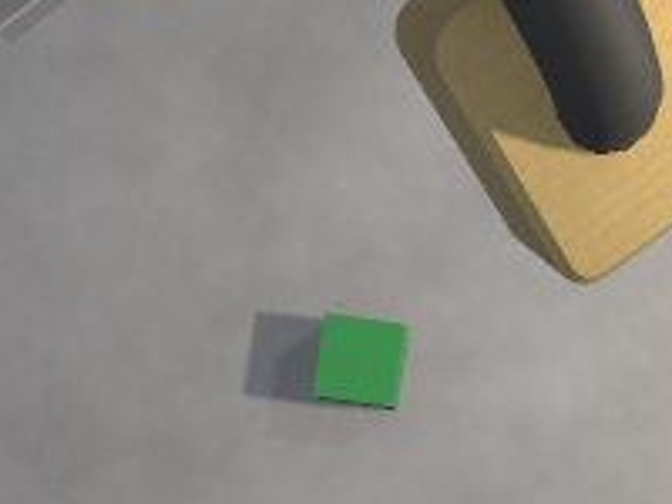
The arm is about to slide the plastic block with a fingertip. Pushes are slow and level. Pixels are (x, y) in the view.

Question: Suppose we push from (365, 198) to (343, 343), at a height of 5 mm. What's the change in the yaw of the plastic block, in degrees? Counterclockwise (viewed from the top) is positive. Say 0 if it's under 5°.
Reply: 38
